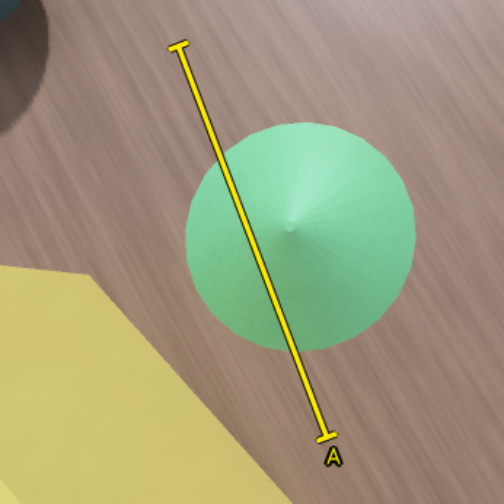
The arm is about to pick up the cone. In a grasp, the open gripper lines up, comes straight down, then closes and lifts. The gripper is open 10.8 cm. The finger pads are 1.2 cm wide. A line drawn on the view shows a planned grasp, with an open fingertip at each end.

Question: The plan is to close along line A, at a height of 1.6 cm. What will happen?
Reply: The fingers miss it, and close on air.
